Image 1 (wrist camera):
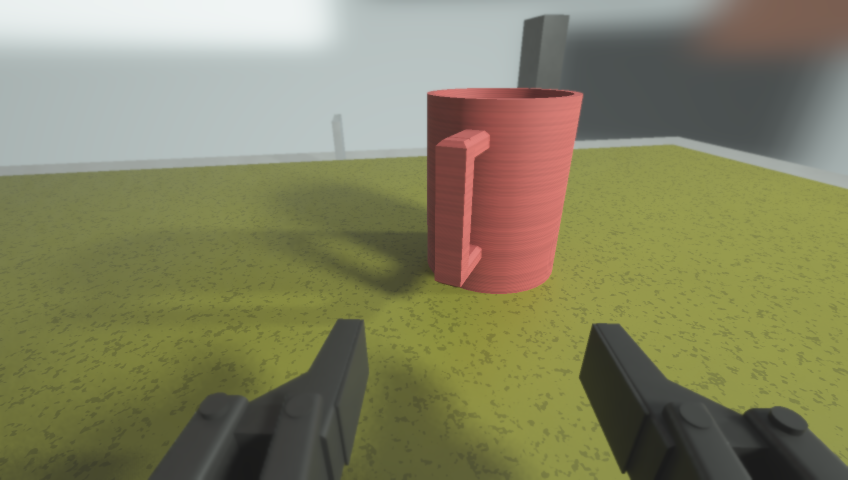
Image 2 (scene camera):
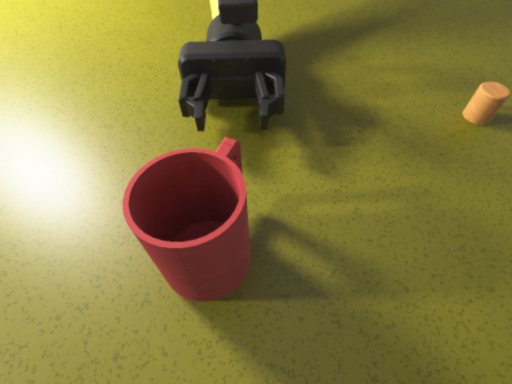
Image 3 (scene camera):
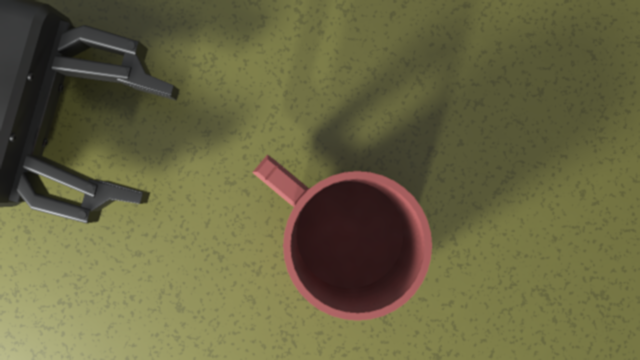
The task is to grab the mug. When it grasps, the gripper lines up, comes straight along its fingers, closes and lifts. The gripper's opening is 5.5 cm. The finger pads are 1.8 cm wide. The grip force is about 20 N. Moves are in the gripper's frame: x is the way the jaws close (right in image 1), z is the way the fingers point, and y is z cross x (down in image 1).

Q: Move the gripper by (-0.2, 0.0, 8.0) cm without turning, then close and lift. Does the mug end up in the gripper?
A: Yes
